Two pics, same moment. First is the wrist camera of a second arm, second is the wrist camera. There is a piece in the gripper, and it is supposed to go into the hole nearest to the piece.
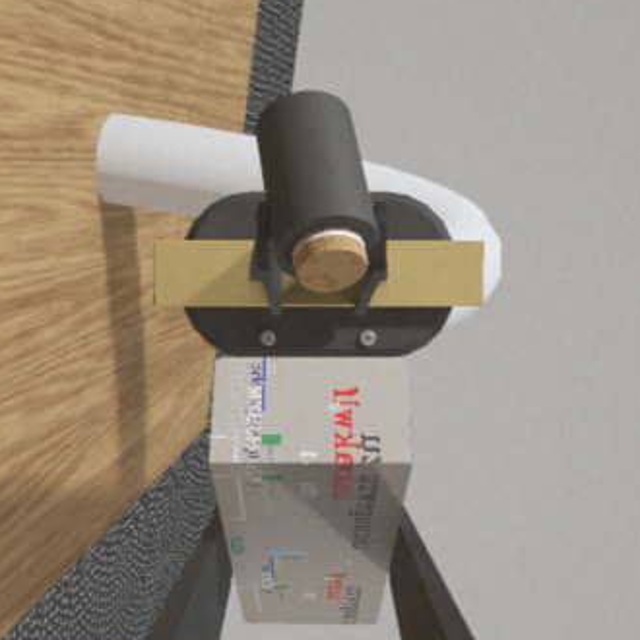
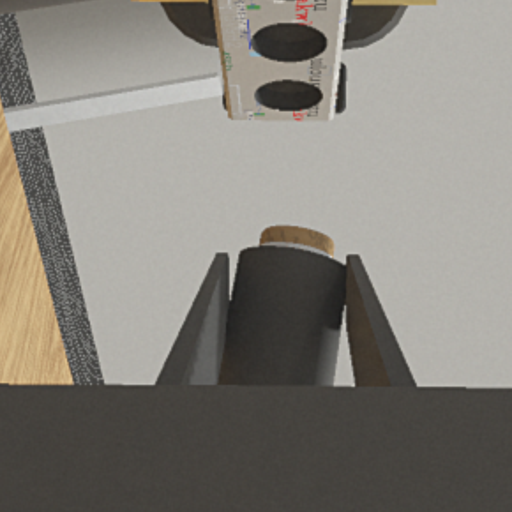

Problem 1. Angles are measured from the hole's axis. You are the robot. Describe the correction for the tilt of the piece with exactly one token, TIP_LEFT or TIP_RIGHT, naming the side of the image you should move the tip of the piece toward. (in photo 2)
TIP_LEFT
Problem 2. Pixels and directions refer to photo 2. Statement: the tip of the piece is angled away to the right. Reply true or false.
true
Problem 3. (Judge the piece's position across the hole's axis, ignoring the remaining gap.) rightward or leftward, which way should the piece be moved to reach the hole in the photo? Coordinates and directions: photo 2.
leftward
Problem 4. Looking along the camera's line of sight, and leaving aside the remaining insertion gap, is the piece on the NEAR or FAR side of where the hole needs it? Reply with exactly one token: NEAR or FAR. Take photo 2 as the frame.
FAR
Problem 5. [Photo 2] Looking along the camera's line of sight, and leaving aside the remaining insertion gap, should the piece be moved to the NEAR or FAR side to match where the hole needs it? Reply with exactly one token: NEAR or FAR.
NEAR
